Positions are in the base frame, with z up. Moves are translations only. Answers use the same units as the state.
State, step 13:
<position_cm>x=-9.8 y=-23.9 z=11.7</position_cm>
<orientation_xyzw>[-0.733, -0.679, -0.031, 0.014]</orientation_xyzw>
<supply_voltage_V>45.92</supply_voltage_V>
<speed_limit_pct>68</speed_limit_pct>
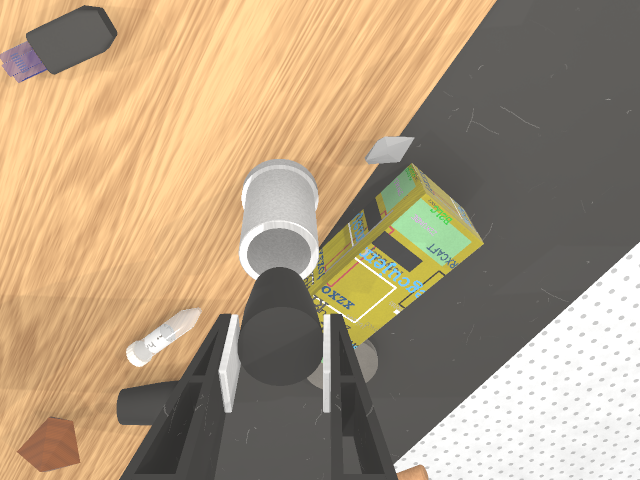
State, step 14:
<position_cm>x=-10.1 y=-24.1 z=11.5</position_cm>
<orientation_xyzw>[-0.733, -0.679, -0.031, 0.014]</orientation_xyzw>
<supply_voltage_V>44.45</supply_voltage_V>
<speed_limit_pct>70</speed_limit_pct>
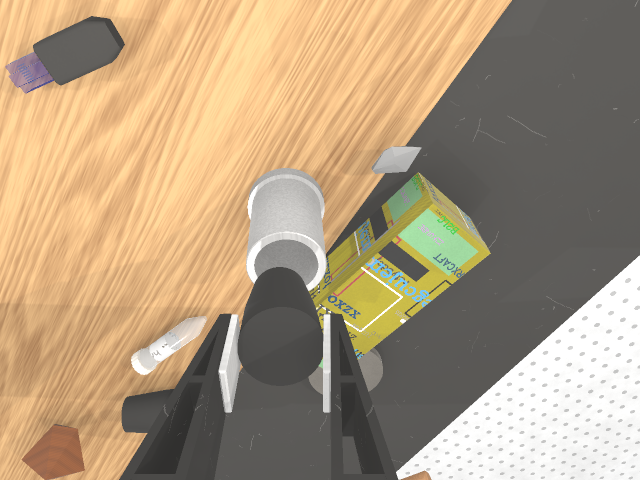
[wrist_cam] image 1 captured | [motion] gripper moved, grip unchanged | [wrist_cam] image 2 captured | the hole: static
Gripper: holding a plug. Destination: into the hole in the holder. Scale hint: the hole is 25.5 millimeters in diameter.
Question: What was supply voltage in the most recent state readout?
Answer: 44.45 V
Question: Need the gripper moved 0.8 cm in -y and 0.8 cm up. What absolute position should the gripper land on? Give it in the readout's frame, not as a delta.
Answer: x=-10.1 y=-24.9 z=12.3
